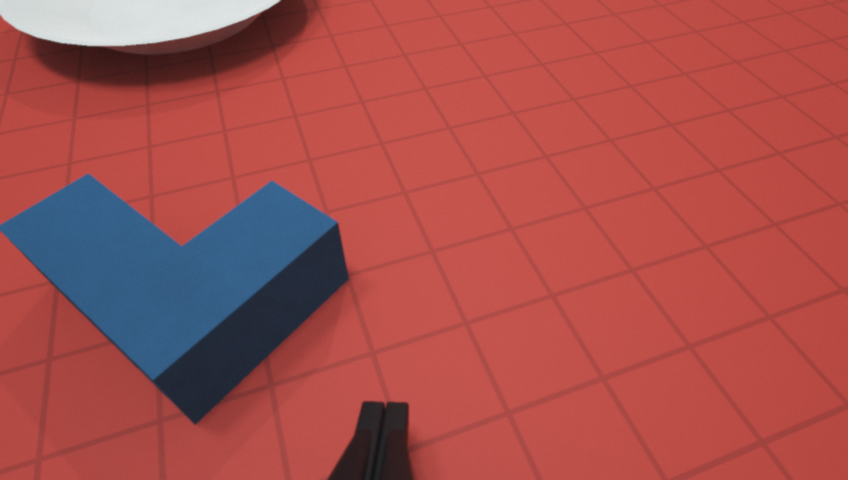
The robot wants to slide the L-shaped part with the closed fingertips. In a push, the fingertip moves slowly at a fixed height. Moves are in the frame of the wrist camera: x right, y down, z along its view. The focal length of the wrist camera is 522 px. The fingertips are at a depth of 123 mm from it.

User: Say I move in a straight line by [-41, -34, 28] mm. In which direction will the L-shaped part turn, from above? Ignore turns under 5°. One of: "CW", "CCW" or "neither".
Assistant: CCW

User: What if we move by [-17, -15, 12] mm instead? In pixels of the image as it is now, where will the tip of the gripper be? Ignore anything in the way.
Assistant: [322, 343]

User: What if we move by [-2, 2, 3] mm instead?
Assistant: [376, 422]

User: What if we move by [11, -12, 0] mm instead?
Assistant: [433, 367]

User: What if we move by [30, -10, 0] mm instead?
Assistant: [514, 373]

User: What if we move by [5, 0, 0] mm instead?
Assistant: [405, 418]
